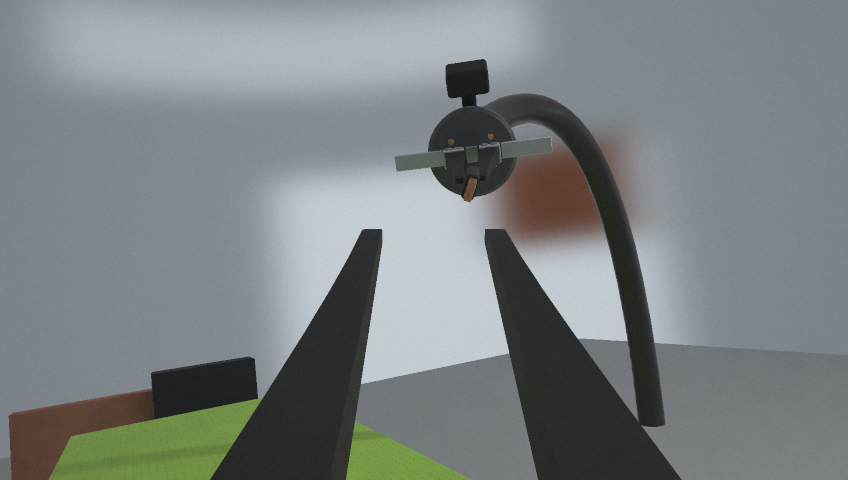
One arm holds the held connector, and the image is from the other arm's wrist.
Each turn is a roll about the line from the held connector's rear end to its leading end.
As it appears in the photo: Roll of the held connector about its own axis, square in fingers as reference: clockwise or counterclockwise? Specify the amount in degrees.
24° clockwise

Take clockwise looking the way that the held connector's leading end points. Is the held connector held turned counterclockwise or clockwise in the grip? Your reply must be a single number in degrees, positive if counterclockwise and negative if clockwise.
24
